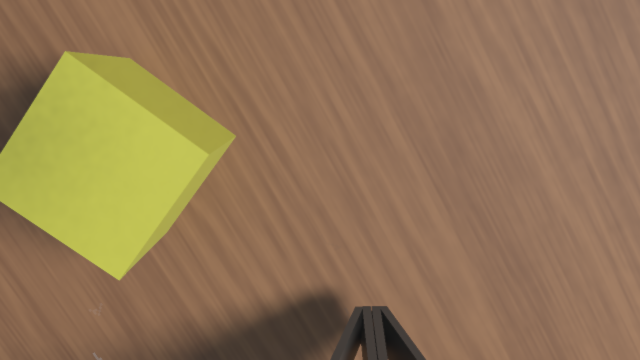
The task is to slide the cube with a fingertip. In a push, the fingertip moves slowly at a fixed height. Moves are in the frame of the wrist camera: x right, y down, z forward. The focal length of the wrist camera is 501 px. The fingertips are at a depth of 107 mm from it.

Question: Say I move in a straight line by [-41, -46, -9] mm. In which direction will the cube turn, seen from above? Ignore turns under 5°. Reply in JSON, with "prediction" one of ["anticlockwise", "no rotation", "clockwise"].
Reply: {"prediction": "anticlockwise"}

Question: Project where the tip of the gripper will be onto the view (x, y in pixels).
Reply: [164, 102]

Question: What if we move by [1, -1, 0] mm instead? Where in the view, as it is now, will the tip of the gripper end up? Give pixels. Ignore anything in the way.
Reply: [375, 318]
